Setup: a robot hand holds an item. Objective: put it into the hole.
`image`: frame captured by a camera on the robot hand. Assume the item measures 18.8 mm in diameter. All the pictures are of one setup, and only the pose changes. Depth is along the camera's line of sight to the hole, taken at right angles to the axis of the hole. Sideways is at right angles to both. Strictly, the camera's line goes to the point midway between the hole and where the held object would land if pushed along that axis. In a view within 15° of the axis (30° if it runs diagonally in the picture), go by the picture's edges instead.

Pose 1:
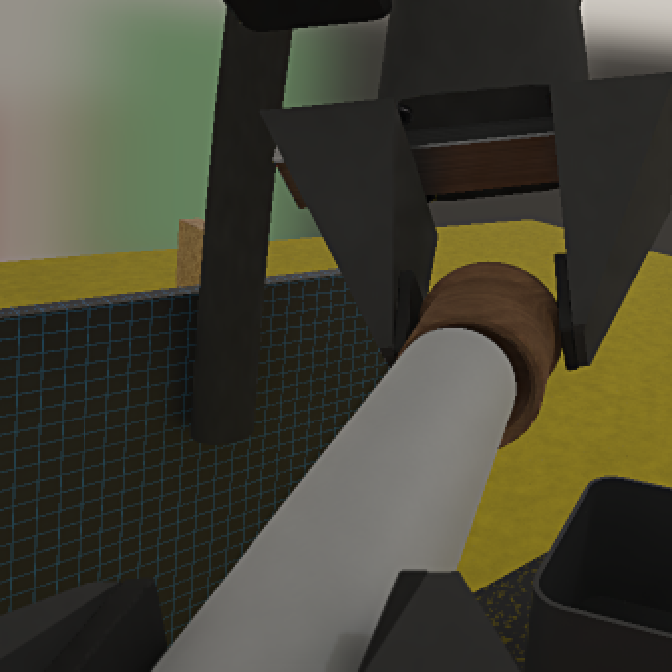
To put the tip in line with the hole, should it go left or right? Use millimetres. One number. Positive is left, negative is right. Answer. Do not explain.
-1.9
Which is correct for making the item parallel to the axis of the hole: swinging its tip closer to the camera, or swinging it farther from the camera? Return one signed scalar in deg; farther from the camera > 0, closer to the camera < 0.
-3

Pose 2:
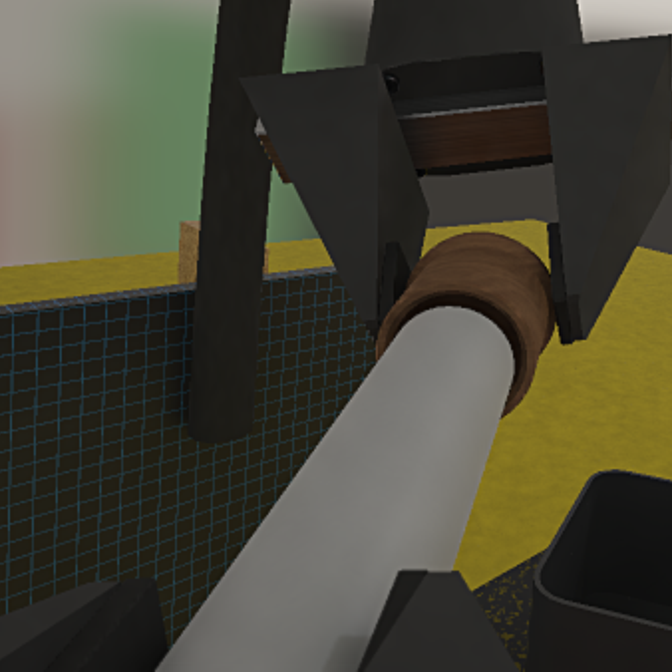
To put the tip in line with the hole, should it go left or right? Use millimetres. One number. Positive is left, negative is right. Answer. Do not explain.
0.0
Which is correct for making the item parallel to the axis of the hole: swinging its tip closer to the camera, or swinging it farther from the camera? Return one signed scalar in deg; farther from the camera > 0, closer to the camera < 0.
0
